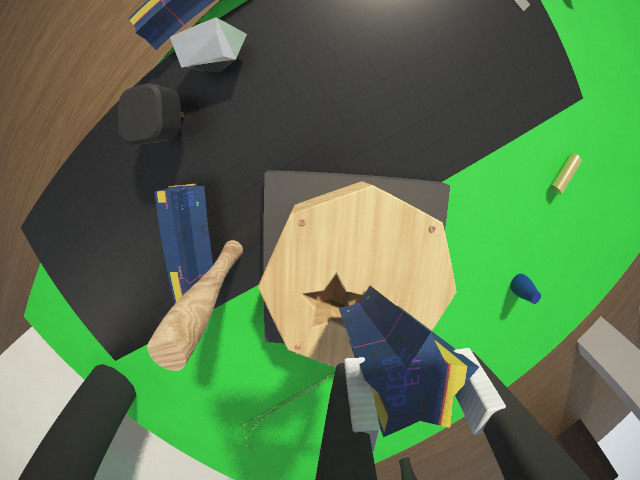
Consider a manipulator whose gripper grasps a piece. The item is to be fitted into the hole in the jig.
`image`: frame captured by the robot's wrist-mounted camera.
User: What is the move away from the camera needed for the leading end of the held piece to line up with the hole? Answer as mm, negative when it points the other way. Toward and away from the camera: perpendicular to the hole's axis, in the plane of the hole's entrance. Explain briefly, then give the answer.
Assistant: Leading end at [369, 317], hole at [333, 305]
Gap along the axis ≈ 11.2 mm
Pushed straight in, it lands at [366, 308]
Its miss has a component of 11.0 px away from the camera
Scale that way ≈ 1.37 px/mm
Offset = 11.0 / 1.37 = 8.0 mm
Answer: -8.0
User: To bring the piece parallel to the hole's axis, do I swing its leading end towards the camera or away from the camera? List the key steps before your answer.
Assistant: Leading end at [369, 317]
50 mm back along its center line: [388, 344]
If it were straight, that would be at [386, 368]
The difference has a component of 20.4 px towards the camera
At about 1.66 px/mm, that's 20.4 / 1.66 = 12.3 mm
Its back end leans asin(12.3 / 50) = 14° that way, so its leading end points away from the camera
Answer: Towards
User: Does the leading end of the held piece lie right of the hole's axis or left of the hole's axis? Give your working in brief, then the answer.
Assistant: Leading end at [369, 317], hole at [333, 305]
Gap along the axis ≈ 11.2 mm
Pushed straight in, it lands at [366, 308]
Its miss has a component of 30.7 px right
Scale that way ≈ 1.57 px/mm
Offset = 30.7 / 1.57 = 19.6 mm
Answer: Right
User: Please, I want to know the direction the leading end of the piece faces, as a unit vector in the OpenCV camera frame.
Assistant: [0.00, 0.01, 1.00]
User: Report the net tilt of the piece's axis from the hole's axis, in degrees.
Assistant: 15 degrees
